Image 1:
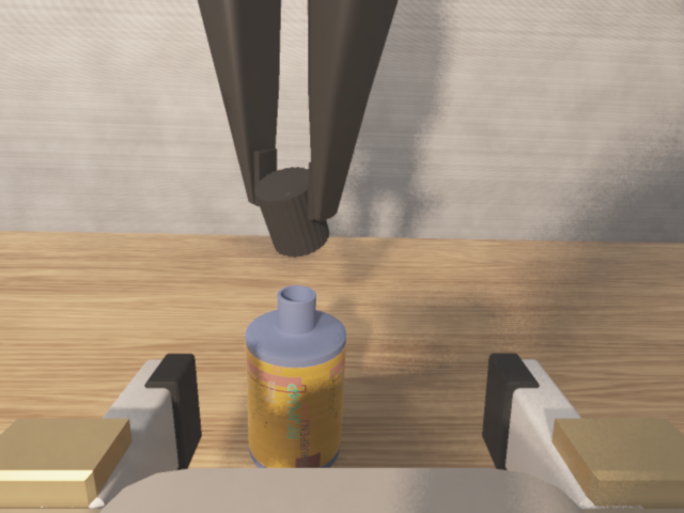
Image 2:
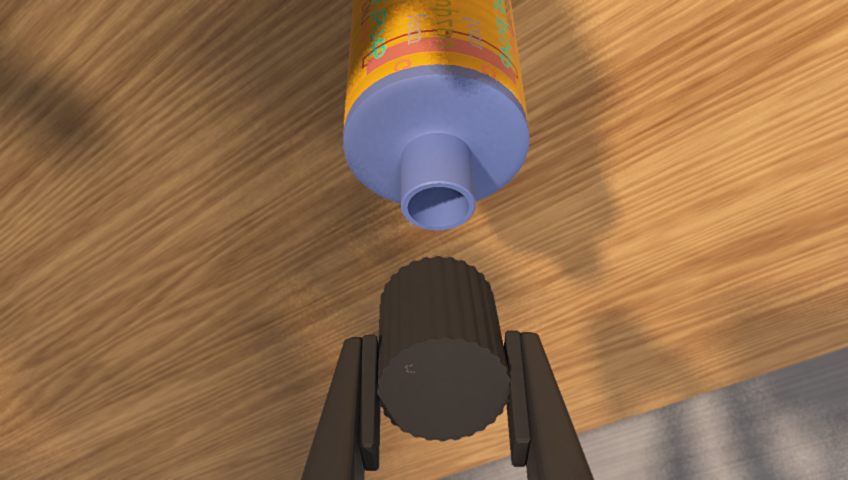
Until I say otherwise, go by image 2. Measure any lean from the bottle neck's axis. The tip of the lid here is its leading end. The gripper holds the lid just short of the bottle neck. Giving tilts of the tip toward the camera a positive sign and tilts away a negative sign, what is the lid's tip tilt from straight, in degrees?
-22°
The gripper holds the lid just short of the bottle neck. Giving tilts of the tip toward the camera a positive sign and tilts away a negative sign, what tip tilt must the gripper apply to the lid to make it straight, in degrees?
+22°
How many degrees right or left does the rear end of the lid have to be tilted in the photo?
2° left.
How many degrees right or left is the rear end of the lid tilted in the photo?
2° right.
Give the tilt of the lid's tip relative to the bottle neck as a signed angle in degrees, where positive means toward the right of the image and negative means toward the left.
-2°
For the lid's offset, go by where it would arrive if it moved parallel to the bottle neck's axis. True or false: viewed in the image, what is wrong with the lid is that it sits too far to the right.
False
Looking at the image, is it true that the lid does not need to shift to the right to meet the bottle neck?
No
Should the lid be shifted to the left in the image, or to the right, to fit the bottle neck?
It should be shifted to the right.
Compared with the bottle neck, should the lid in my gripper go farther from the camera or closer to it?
It should go closer to the camera.
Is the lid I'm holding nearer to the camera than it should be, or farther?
It's farther than it should be.
